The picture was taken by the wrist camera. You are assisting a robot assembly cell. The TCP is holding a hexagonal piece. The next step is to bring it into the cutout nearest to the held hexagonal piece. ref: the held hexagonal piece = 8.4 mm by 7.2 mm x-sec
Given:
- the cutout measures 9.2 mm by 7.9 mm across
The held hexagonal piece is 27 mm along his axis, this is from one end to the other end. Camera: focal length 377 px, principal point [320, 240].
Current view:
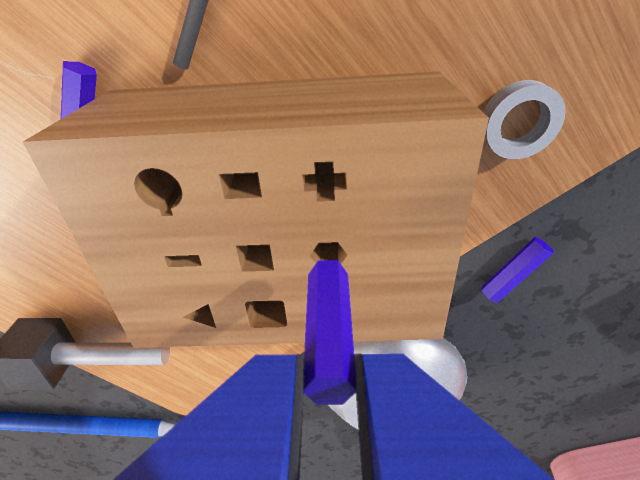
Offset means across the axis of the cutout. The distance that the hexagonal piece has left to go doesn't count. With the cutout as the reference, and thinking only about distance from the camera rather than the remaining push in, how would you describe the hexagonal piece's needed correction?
Further from the camera
